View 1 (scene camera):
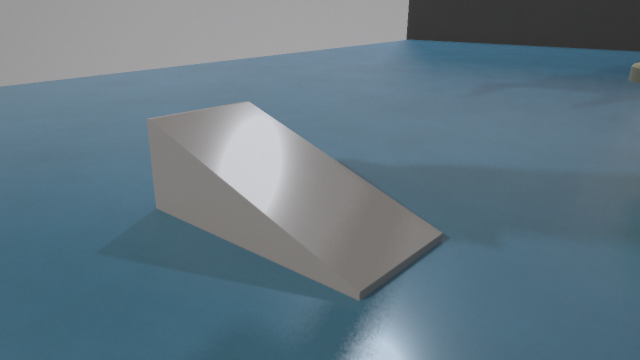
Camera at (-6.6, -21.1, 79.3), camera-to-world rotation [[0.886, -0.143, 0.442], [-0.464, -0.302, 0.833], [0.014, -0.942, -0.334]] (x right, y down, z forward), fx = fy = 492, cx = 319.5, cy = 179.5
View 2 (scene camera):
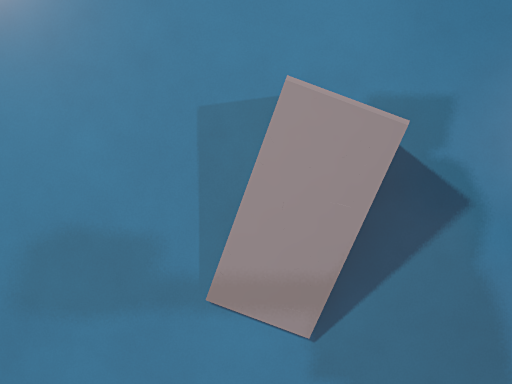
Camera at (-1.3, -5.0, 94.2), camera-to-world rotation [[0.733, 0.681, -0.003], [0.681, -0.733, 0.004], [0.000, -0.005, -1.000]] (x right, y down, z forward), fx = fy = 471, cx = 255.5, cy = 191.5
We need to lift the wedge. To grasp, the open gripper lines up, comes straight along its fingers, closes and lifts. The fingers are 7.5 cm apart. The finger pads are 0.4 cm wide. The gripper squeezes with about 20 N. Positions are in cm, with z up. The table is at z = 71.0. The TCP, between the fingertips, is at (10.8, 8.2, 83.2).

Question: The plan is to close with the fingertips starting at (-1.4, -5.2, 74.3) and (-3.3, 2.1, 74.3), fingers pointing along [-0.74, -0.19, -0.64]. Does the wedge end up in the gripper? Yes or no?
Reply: No
